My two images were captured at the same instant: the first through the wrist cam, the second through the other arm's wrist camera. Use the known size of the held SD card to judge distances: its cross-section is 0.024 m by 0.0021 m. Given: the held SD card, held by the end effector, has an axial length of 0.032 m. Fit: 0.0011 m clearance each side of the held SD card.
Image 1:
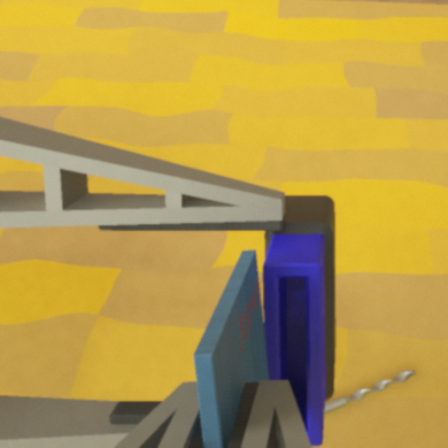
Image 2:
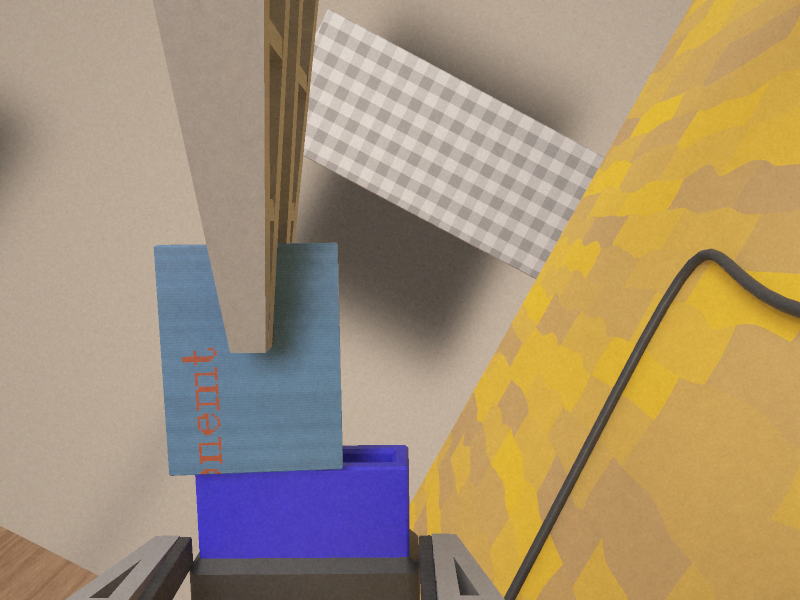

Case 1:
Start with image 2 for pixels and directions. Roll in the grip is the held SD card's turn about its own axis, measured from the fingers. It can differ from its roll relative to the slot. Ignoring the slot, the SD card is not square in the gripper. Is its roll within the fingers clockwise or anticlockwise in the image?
Anticlockwise

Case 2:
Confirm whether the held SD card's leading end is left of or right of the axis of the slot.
Left

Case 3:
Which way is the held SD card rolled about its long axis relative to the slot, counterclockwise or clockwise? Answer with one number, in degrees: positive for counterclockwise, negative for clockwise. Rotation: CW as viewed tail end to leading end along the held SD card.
+4

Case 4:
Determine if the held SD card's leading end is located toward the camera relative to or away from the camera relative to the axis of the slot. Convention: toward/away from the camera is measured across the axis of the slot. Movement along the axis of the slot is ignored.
Toward

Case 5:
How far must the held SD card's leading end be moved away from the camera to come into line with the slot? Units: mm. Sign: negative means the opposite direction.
+4.2
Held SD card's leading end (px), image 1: (256, 323)
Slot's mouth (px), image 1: (293, 358)
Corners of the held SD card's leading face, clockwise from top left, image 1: (242, 250), (256, 249), (270, 393), (257, 394)
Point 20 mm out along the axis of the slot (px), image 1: (280, 437)
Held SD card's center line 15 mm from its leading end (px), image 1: (240, 374)
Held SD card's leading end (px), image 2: (258, 469)
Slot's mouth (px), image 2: (306, 455)
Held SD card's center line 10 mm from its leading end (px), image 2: (254, 402)
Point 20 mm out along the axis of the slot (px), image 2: (302, 325)
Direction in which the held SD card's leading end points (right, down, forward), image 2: [0.01, 0.99, 0.15]
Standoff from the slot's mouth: 0.2 mm
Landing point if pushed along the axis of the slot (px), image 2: (258, 471)
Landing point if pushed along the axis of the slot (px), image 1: (257, 322)
